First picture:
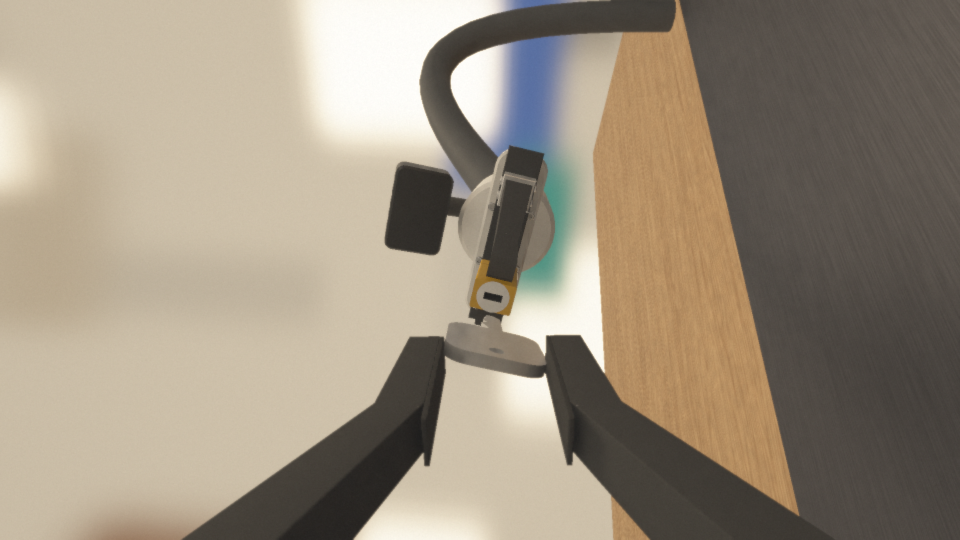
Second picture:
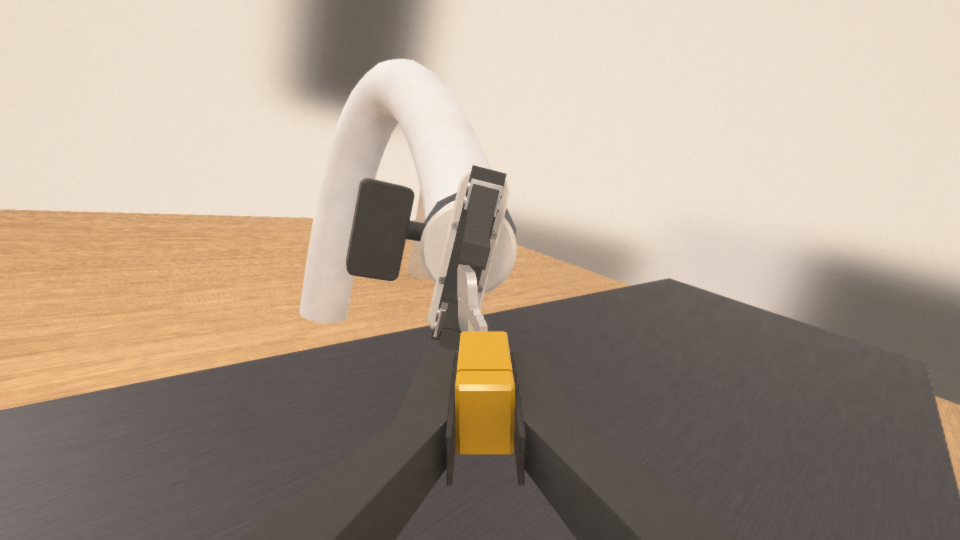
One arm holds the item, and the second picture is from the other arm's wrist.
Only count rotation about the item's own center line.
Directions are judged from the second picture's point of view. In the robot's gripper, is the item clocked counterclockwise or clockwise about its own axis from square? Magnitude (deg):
14 degrees counterclockwise
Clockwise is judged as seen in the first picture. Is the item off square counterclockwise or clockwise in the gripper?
Clockwise
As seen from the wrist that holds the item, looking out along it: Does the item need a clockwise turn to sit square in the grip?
No
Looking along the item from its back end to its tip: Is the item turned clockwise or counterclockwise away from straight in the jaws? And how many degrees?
14 degrees clockwise
